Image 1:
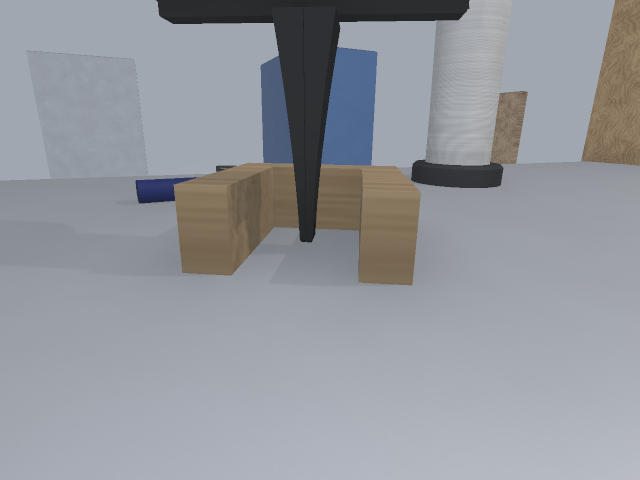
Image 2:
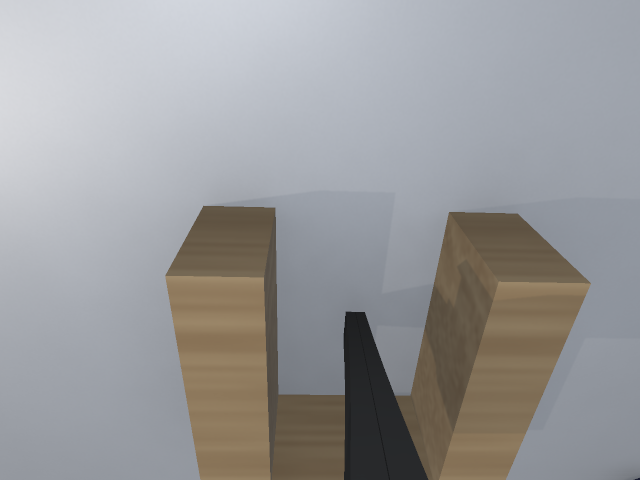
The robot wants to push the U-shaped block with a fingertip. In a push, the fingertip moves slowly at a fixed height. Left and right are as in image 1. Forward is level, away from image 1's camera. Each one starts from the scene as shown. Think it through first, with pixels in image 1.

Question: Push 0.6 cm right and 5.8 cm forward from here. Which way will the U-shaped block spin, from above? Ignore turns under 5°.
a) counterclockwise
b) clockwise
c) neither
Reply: Center of mass: (312, 205)
Path: (307, 239) to (321, 212)
The line of the push goes through the center of mass.
That leaves almost no lever to turn it.
Answer: c

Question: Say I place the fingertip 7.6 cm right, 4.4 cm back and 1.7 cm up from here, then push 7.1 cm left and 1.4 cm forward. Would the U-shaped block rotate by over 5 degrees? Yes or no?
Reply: Center of mass: (312, 205)
Path: (543, 230) to (319, 217)
Looking along the push, its line passes 4.6 cm left of the center of mass.
Pushing on the left turns it clockwise.
Answer: Yes
